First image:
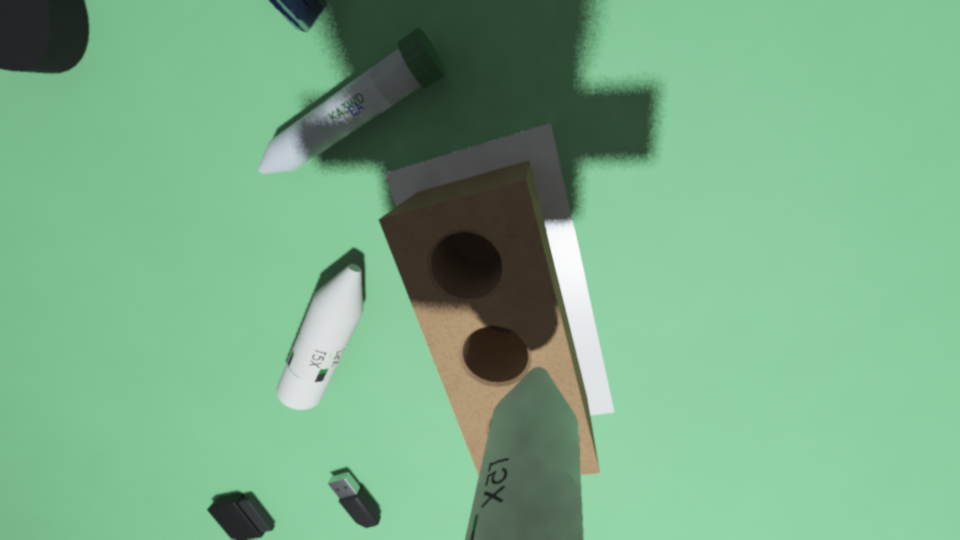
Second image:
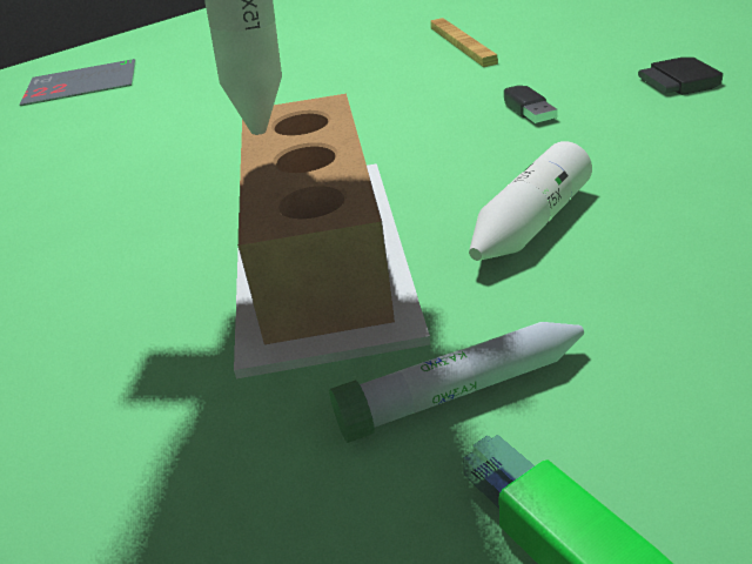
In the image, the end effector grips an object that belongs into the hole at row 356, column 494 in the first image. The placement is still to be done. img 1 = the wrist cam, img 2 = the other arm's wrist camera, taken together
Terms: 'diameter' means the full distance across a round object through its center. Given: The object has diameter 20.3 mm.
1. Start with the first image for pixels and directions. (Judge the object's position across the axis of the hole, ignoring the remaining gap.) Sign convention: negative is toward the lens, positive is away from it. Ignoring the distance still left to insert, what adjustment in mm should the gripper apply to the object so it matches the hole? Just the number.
4.2
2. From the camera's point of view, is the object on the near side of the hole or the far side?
The near side.
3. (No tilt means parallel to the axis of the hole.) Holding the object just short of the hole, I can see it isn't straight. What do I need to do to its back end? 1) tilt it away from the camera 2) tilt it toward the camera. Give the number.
2
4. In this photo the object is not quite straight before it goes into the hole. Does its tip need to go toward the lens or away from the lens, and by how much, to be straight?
Away from the lens, 2.6°
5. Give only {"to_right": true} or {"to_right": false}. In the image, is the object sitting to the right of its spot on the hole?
{"to_right": true}
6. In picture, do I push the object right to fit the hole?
No
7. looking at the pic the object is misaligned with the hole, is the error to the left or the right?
to the right
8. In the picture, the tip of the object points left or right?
right
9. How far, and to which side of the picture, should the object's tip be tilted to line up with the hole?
3.1° to the left
